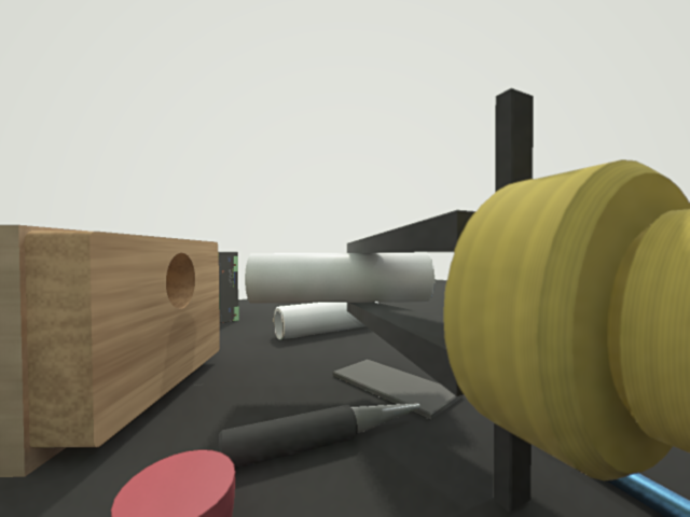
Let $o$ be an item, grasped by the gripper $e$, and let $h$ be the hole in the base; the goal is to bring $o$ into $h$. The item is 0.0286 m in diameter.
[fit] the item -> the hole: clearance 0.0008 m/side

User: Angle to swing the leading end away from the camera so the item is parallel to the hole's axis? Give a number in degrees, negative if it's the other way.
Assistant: 1
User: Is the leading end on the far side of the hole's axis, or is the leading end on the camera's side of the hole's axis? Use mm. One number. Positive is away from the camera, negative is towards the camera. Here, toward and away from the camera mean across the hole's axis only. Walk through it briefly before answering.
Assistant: Leading end at x=252, y=278, hole at x=181, y=280
Gap along the axis ≈ 34.7 mm
Pushed straight in, it lands at x=191, y=278
Its miss has a component of 9.6 px away from the camera
Scale that way ≈ 0.91 px/mm
Offset = 9.6 / 0.91 = 10.5 mm
=> 10.5
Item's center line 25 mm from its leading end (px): x=296, y=278
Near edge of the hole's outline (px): x=165, y=280
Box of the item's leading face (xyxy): [244, 253, 258, 303]
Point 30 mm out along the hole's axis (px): x=237, y=280
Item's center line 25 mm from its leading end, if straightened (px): x=296, y=278
